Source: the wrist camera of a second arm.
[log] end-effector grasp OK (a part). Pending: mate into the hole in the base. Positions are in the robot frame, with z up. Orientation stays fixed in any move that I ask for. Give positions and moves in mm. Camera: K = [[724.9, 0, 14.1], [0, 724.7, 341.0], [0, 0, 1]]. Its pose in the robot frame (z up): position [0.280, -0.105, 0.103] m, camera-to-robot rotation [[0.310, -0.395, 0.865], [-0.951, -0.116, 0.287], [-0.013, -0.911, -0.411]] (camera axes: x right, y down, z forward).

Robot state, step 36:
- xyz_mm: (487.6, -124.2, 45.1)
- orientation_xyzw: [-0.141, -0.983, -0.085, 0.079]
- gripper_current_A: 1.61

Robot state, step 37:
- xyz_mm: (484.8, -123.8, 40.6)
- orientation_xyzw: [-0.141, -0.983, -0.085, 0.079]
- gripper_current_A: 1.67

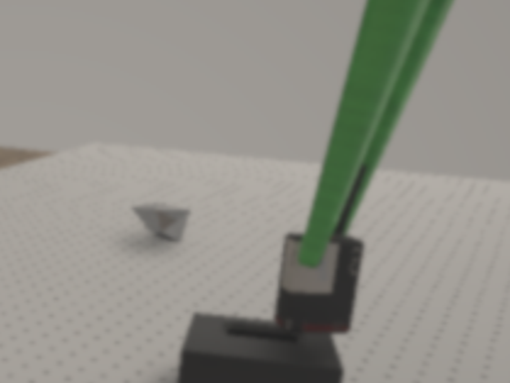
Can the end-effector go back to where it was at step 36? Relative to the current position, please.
(2.8, -0.4, 4.5)

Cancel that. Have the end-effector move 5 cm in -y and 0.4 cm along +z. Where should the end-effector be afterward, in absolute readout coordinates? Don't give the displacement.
(484.8, -173.8, 44.6)
